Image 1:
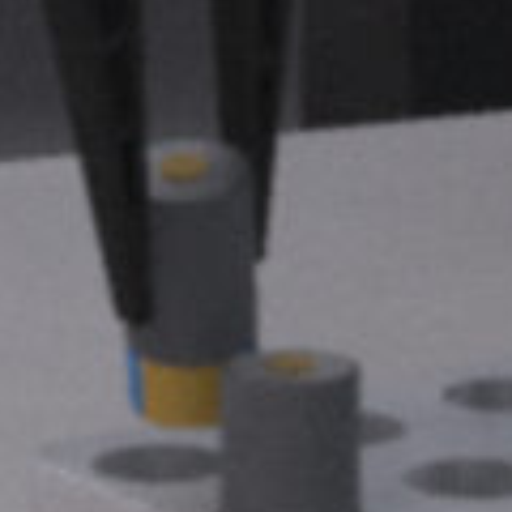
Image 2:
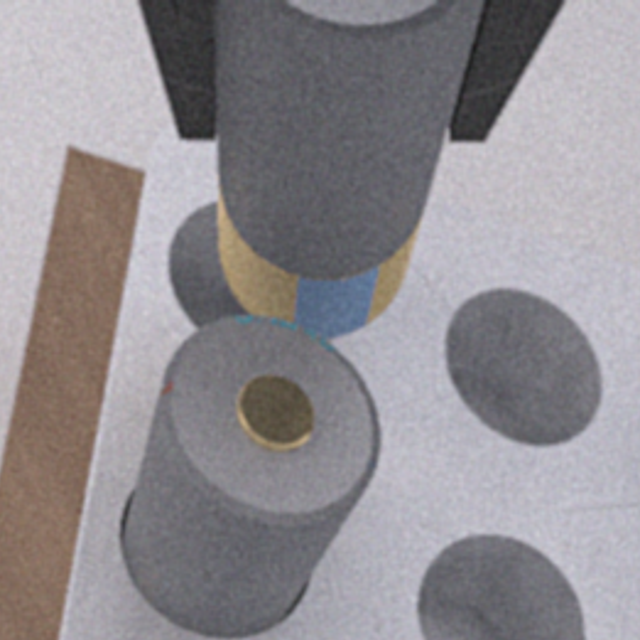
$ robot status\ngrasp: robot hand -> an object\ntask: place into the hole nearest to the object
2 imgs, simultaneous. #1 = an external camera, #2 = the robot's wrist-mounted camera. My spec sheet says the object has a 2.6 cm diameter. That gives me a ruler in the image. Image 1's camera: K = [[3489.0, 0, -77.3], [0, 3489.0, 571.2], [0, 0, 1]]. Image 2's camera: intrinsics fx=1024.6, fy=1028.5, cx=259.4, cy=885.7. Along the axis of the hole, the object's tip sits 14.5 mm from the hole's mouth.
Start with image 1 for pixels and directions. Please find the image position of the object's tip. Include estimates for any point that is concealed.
(194, 394)

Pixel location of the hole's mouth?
(160, 463)

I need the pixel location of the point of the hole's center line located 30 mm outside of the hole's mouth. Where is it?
(159, 316)

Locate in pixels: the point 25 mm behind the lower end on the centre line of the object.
(189, 285)

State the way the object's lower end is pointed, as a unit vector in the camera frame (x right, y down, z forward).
[0.09, 0.82, 0.57]

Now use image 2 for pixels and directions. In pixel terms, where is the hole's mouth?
(259, 280)

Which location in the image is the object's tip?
(315, 244)

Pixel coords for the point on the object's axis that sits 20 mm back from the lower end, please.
(328, 138)

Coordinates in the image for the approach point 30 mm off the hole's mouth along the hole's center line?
(322, 96)

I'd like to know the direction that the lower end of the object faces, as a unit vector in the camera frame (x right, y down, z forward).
[-0.02, -0.01, 1.00]

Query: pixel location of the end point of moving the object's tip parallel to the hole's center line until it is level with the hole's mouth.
(285, 319)

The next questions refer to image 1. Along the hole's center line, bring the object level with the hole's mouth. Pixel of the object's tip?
(195, 465)

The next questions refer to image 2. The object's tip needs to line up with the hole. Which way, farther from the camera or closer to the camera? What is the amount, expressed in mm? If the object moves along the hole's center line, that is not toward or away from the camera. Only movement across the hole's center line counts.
4 mm farther

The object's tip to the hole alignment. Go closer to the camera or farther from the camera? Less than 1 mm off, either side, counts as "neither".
Farther

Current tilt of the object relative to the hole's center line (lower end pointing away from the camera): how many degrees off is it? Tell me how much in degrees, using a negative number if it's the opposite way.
+14.8

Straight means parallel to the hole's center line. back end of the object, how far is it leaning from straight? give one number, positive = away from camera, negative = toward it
-14.8°

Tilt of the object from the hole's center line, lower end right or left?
Right

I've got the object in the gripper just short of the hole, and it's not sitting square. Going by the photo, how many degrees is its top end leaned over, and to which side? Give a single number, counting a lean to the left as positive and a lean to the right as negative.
9.1°
